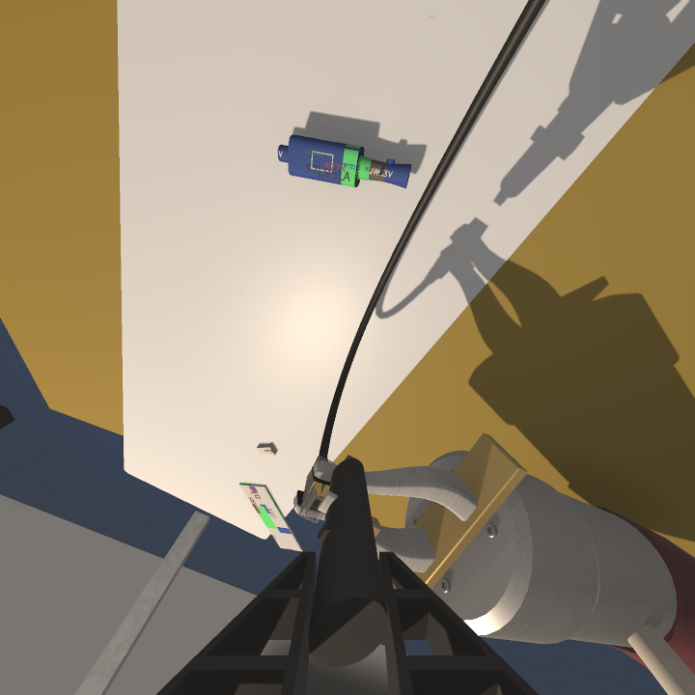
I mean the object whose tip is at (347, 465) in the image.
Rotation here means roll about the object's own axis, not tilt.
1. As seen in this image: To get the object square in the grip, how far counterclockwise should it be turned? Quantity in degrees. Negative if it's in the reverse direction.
30.5
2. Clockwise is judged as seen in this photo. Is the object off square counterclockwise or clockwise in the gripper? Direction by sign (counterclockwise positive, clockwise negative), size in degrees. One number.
-30.5
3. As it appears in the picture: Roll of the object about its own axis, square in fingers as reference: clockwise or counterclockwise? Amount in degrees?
clockwise, 30.5°
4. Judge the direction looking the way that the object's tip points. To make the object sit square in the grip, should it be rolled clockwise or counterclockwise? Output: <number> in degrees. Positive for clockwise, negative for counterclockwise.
-30.5
